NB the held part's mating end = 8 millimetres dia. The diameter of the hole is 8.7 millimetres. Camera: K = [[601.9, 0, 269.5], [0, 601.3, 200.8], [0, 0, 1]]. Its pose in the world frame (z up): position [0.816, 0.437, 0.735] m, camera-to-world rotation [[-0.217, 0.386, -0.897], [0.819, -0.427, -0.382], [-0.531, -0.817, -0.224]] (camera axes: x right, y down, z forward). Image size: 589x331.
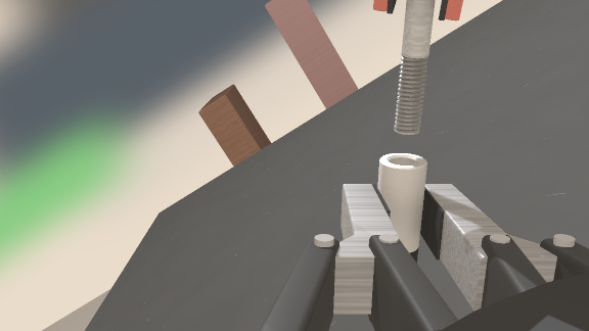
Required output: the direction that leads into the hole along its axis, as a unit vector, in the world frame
[0.00, -0.54, -0.84]

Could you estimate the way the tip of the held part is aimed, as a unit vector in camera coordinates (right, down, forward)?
[0.00, 0.90, 0.43]

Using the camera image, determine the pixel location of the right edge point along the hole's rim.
[418, 161]

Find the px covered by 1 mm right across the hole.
3.4

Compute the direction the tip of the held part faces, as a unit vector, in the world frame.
[-0.04, -0.55, -0.83]

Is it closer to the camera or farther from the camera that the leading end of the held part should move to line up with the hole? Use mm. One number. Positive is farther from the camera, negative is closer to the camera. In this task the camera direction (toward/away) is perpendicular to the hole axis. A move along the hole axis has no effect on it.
-4.4

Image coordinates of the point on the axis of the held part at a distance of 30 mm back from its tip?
[417, 30]

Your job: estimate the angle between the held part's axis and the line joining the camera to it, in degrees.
71 degrees

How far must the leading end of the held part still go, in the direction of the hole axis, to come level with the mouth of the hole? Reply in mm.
7.9 mm

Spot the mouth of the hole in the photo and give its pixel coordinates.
[403, 160]

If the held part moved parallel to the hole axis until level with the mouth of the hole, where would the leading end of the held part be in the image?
[404, 155]

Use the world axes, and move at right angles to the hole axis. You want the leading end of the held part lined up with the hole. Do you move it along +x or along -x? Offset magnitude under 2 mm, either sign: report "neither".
+x
